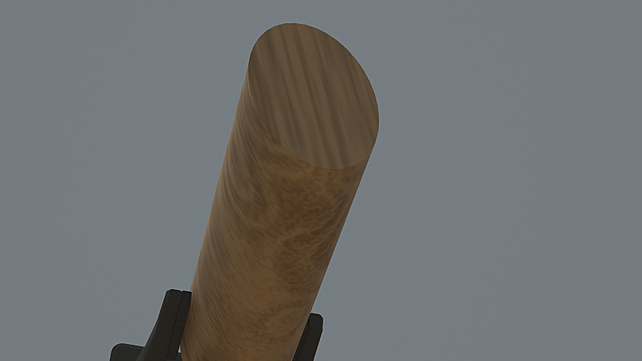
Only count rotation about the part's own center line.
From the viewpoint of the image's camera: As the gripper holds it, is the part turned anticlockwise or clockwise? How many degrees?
13° anticlockwise
